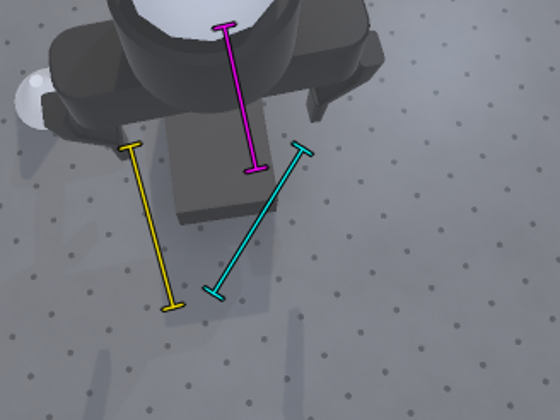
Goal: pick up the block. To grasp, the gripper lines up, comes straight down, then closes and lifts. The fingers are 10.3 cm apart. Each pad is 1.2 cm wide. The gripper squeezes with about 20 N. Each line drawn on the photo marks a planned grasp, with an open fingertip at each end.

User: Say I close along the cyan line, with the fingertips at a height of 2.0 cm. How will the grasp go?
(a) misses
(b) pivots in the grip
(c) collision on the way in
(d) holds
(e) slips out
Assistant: e
